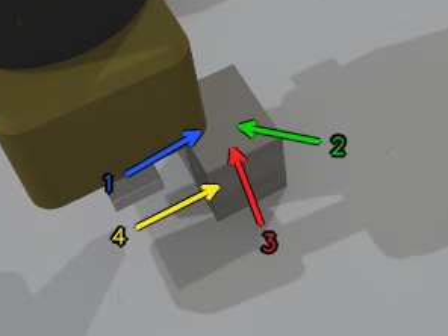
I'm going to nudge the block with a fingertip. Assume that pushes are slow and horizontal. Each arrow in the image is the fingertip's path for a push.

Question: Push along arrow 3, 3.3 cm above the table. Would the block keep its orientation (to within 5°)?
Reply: Yes.
